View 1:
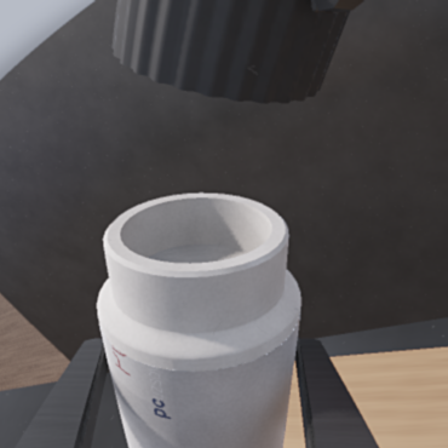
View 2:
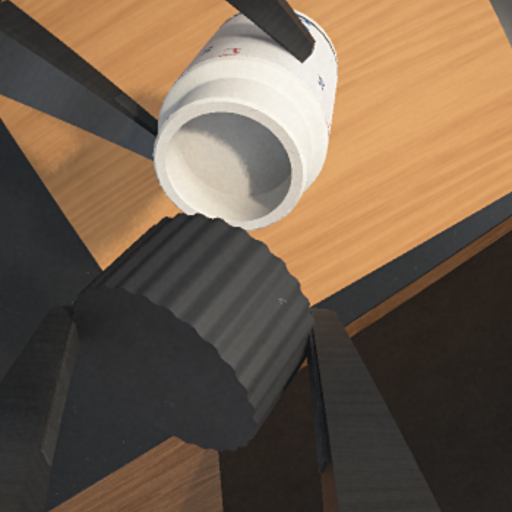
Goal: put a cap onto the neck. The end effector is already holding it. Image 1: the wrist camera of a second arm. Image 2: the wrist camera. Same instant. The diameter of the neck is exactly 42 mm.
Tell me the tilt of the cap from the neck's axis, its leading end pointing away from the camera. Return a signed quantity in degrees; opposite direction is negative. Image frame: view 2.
-7
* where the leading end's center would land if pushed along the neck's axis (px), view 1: (220, 204)
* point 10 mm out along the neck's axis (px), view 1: (194, 184)
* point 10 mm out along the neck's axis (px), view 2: (219, 189)
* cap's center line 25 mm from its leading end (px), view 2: (159, 374)
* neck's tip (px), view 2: (227, 170)
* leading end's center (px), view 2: (223, 299)
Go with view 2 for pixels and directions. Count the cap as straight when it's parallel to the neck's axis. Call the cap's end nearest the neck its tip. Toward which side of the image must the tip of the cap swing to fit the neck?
Left
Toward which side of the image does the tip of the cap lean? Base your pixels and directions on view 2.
Right
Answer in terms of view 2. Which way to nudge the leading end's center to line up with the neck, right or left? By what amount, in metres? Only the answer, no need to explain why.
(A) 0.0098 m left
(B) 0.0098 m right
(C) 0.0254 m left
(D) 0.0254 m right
A
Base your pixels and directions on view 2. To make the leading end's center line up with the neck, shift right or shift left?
left
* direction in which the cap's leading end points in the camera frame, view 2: [0.51, -0.65, 0.56]
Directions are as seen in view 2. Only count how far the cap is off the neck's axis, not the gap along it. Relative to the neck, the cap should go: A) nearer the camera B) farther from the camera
A
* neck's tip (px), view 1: (195, 225)
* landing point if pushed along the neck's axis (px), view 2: (251, 209)
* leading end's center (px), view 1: (218, 56)
